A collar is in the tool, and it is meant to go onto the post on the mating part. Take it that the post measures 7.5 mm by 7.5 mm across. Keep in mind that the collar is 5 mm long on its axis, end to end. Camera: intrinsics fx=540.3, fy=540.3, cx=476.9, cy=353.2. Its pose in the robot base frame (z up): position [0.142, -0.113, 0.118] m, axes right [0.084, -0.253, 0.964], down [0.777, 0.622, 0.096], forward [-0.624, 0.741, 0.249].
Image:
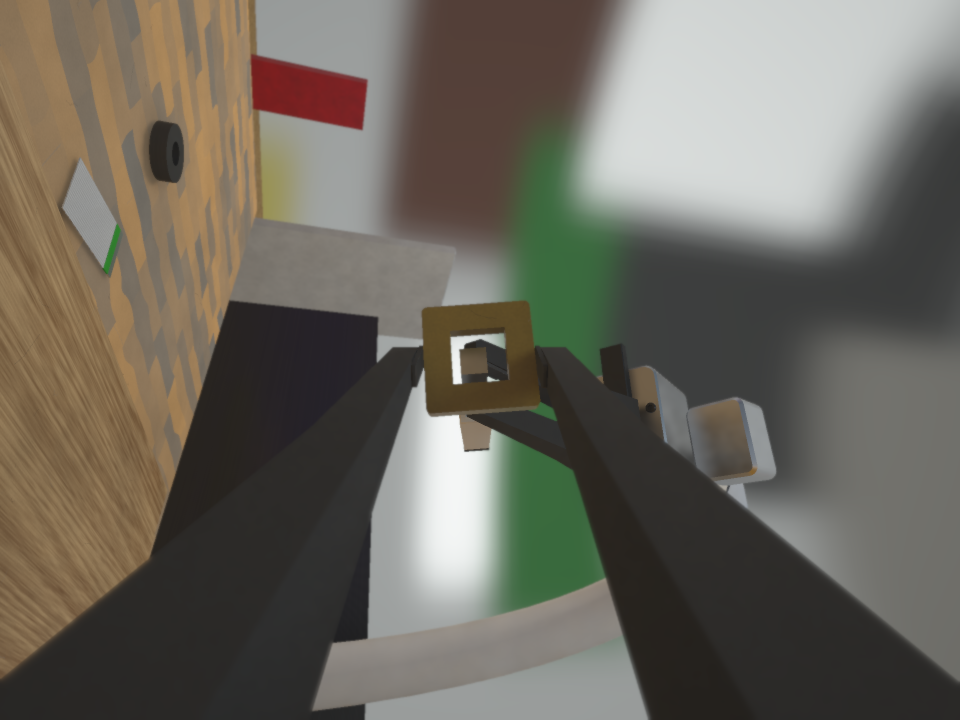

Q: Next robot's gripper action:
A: It's lined up and straight, so push it straight on.
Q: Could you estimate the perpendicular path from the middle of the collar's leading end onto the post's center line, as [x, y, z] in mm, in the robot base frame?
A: [-1.6, -0.1, -1.6]
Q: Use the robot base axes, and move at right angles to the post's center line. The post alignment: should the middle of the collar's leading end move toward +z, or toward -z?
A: -z
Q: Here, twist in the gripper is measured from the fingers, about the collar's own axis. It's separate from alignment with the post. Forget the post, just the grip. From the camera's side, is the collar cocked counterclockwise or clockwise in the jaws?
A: counterclockwise
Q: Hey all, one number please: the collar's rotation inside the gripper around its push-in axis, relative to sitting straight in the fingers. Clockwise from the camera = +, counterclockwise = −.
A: -4°
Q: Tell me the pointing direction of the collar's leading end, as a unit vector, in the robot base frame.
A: [-0.35, 0.90, 0.27]
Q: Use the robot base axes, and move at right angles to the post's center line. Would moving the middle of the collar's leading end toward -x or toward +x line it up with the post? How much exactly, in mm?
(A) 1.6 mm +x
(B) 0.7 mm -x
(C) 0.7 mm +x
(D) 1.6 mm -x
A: D
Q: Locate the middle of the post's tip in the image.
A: (473, 360)
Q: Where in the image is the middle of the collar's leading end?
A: (479, 360)
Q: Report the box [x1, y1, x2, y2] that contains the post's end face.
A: [459, 347, 488, 374]
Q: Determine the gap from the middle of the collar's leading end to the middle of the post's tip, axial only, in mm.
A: 5.1 mm
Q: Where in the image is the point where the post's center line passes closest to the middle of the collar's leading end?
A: (473, 355)
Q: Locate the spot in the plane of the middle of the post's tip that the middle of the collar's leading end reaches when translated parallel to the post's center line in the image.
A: (479, 366)
